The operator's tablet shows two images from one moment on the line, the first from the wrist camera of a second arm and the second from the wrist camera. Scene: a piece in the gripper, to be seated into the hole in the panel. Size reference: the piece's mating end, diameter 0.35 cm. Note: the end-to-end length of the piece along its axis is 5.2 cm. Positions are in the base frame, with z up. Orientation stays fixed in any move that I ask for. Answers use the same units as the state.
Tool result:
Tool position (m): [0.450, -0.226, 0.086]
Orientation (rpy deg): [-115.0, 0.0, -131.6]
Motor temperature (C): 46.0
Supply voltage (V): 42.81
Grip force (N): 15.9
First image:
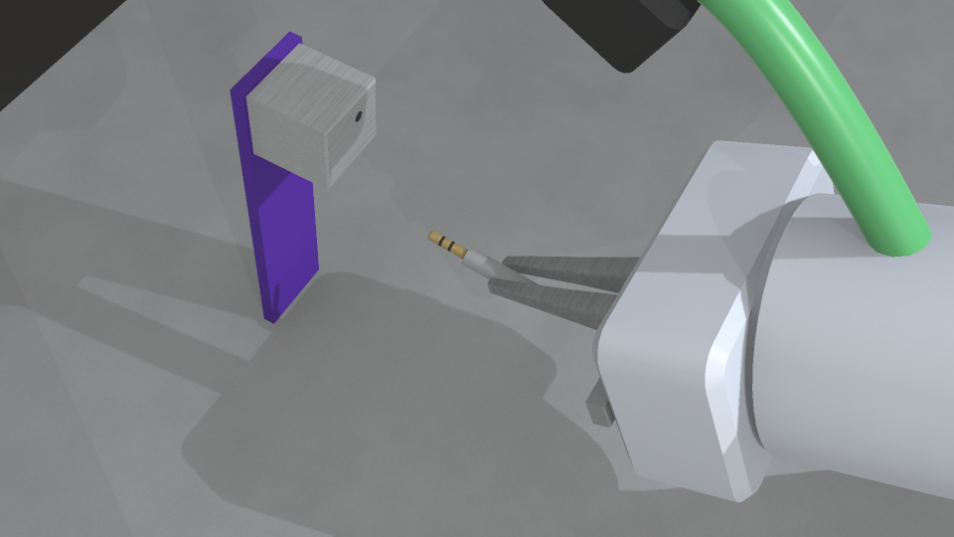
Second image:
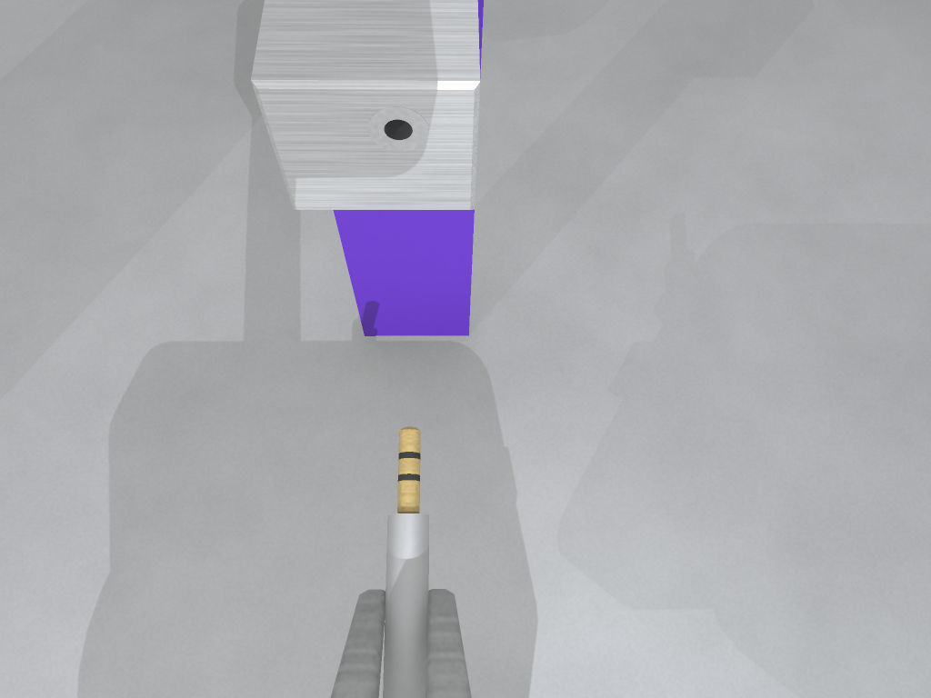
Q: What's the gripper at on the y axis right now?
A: -0.226
